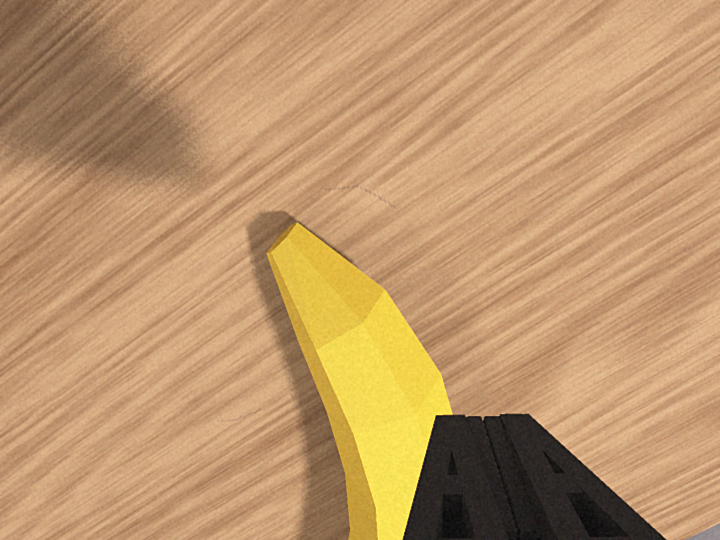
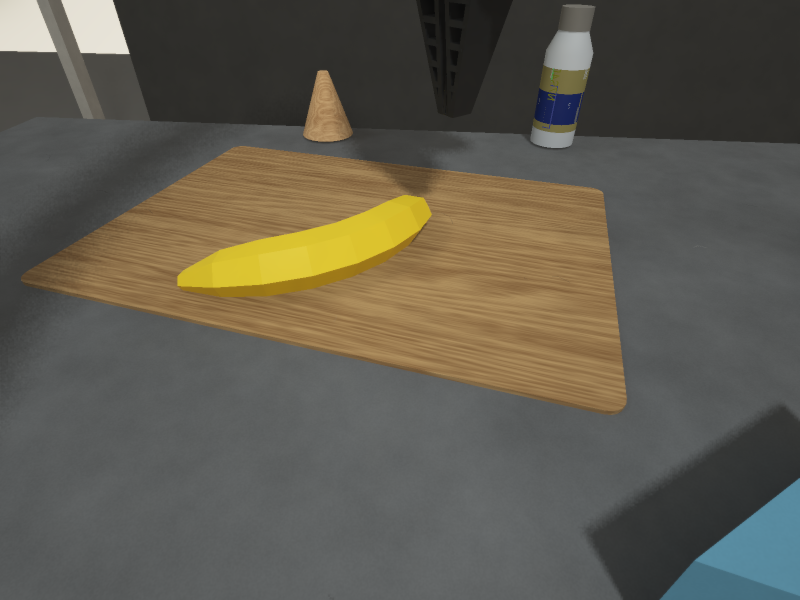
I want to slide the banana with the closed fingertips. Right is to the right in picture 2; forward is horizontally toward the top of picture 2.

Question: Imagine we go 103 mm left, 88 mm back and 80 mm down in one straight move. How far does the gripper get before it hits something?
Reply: About 104 mm
